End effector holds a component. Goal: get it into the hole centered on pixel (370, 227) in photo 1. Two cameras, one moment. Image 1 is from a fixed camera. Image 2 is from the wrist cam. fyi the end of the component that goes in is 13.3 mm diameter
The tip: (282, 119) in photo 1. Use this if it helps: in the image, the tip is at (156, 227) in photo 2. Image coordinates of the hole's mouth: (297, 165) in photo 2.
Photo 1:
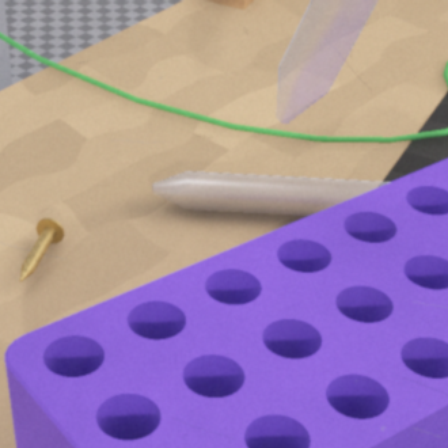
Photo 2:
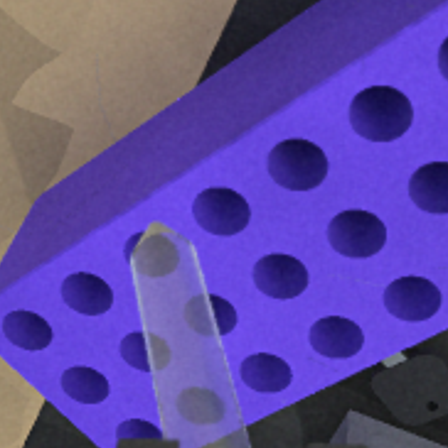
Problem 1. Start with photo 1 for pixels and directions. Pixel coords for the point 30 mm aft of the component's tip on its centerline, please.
(340, 8)
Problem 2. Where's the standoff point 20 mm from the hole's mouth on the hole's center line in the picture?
(383, 161)
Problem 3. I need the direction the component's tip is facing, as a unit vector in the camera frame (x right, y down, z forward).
[-0.36, 0.63, 0.68]
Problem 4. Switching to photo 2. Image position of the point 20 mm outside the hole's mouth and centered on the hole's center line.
(287, 213)
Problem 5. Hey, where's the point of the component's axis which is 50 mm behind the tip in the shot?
(193, 387)
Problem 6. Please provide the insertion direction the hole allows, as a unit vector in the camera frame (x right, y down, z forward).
[0.17, -0.57, 0.80]
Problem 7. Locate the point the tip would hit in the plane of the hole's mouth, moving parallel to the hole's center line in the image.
(183, 156)
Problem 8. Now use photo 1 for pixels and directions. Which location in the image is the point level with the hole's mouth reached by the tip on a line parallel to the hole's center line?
(271, 220)
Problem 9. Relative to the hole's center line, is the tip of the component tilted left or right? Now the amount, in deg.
left, 19°
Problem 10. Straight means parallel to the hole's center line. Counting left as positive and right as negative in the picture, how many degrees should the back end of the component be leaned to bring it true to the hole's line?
19°
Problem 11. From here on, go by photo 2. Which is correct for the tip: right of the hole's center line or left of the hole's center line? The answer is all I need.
left
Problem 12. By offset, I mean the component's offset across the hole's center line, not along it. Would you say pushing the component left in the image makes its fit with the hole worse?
Yes
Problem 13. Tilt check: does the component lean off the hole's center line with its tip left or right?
left
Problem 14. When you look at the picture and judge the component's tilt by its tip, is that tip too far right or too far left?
The tip is too far left.
